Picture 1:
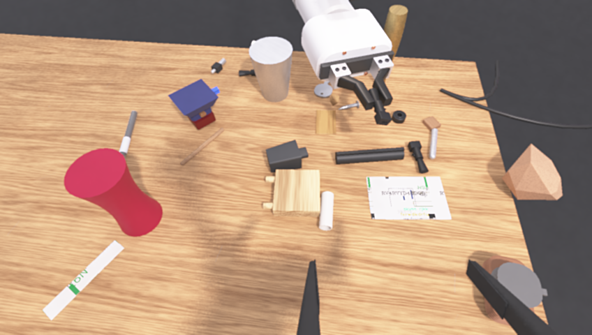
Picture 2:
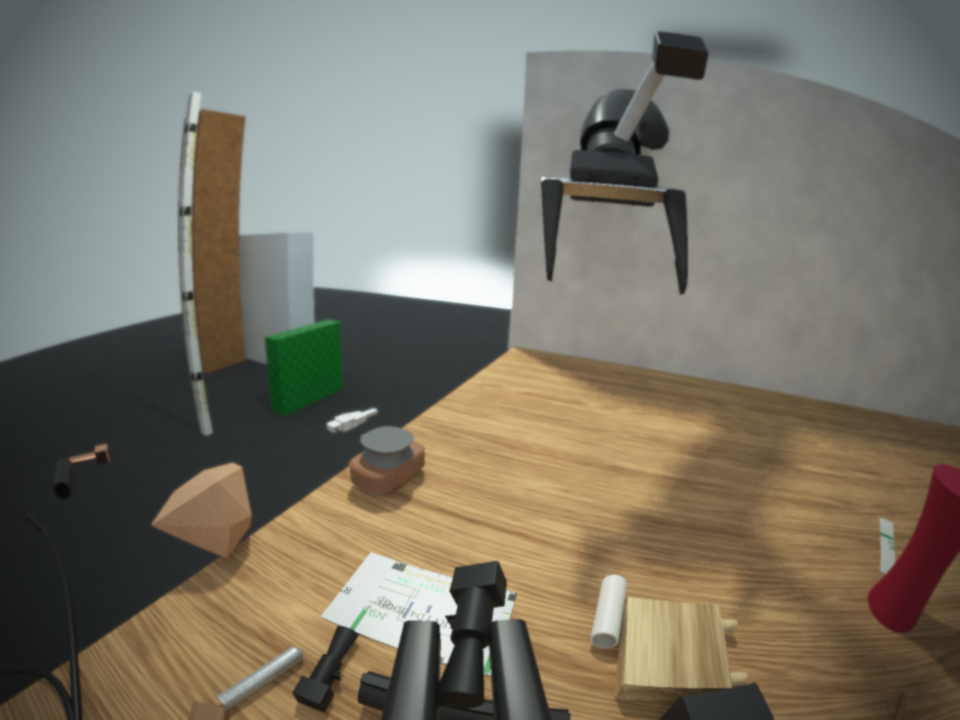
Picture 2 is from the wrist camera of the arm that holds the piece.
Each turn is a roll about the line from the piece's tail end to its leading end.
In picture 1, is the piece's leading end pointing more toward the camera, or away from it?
Toward

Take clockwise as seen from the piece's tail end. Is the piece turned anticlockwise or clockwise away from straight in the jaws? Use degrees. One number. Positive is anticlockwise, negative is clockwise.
19
